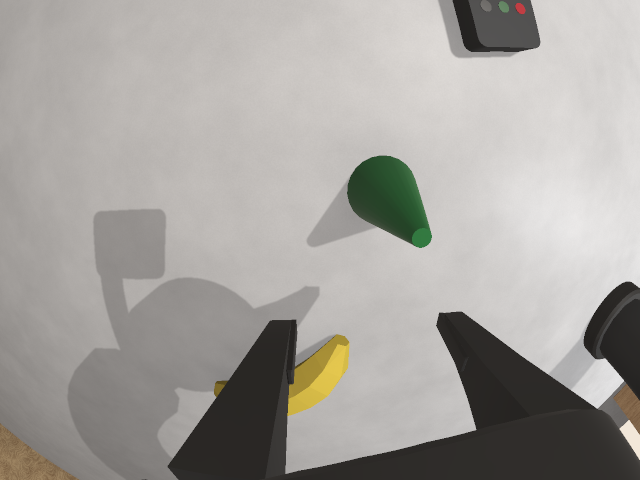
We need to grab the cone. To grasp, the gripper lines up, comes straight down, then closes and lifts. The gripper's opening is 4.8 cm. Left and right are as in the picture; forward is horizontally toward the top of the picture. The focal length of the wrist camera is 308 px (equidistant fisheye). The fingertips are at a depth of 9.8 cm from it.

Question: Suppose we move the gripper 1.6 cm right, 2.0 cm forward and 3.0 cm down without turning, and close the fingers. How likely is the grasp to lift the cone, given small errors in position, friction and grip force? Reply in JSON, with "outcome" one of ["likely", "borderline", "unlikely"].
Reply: {"outcome": "borderline"}

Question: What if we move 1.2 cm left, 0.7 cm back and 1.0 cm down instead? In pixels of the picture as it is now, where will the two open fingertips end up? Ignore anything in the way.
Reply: [266, 322] and [394, 318]

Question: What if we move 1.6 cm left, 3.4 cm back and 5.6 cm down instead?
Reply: [274, 309] and [363, 307]

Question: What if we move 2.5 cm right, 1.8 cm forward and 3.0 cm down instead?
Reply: [364, 240] and [474, 238]

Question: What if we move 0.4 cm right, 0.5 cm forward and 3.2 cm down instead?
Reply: [311, 268] and [423, 265]

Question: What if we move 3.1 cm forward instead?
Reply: [293, 238] and [454, 235]

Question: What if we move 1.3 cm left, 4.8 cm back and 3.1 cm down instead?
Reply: [277, 360] and [373, 358]

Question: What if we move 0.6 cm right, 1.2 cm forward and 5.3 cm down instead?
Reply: [315, 231] and [416, 230]

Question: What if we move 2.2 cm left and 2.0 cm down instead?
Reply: [242, 293] and [366, 291]
